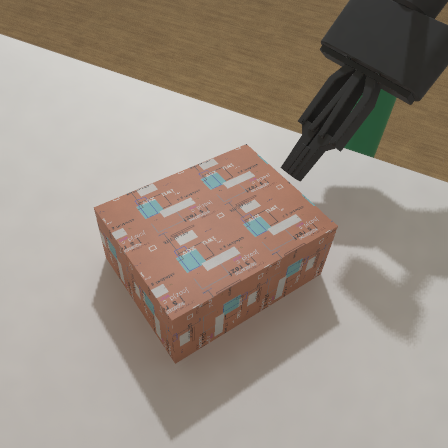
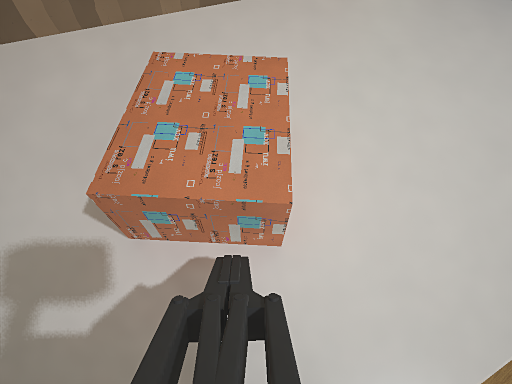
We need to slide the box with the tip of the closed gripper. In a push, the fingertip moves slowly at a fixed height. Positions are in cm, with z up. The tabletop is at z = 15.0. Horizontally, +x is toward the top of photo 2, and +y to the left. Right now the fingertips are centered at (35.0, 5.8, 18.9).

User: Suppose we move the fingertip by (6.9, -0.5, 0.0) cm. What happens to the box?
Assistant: It slides, and turns counterclockwise by about 10° (seen from above).

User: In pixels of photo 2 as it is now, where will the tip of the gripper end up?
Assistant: (243, 180)
